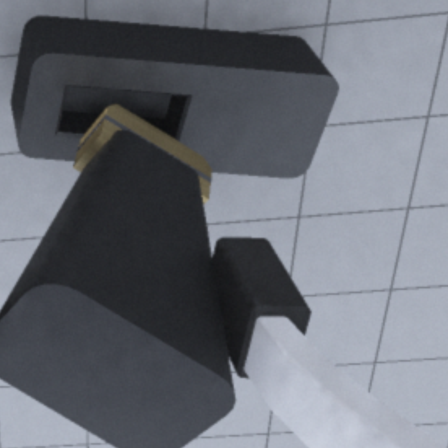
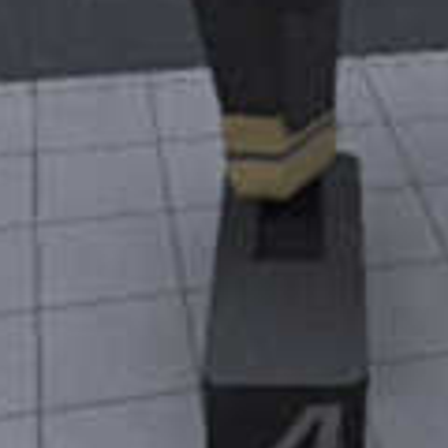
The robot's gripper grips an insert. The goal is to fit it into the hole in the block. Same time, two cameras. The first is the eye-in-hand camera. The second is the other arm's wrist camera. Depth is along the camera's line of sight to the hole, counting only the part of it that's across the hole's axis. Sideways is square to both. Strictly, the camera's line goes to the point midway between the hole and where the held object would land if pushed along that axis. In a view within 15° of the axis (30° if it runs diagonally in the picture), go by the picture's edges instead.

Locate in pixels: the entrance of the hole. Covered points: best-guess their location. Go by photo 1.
x=122, y=115
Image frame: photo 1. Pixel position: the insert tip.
x=147, y=143
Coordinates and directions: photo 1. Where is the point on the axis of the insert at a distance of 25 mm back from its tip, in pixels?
x=131, y=228
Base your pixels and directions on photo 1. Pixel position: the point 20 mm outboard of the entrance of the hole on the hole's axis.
x=143, y=172
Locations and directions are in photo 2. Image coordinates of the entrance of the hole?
x=288, y=214
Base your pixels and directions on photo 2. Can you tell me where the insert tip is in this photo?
x=287, y=176
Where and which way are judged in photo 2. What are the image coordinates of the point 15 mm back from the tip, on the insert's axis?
x=278, y=83
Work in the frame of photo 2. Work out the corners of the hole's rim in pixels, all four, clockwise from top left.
x=260, y=174, x=320, y=174, x=320, y=259, x=254, y=258
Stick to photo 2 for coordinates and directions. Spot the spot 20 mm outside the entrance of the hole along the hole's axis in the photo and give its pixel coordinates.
x=289, y=109
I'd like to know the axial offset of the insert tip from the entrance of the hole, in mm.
9.5 mm
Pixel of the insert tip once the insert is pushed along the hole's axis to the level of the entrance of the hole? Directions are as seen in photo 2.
x=287, y=225
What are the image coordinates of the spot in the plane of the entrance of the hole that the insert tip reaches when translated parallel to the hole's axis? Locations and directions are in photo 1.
x=137, y=118
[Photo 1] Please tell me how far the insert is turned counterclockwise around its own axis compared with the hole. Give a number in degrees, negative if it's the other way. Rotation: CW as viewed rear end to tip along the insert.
-22
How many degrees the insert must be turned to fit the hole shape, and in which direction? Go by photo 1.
22° counterclockwise
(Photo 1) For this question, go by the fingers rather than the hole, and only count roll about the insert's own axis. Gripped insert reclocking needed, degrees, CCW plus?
+25°
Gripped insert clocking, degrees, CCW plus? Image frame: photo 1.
-25°
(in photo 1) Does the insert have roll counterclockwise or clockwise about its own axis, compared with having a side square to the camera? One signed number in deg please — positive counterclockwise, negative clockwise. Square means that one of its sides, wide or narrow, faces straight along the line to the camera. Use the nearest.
-26
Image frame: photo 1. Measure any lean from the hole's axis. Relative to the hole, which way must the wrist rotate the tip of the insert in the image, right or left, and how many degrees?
Left, 17 degrees
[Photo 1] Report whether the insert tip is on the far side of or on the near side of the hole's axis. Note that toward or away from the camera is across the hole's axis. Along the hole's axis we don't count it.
Far side
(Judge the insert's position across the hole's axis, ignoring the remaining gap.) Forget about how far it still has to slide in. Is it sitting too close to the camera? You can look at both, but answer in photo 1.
No
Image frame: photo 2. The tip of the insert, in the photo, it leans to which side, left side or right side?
right
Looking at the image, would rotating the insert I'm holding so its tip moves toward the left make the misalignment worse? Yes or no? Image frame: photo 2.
No
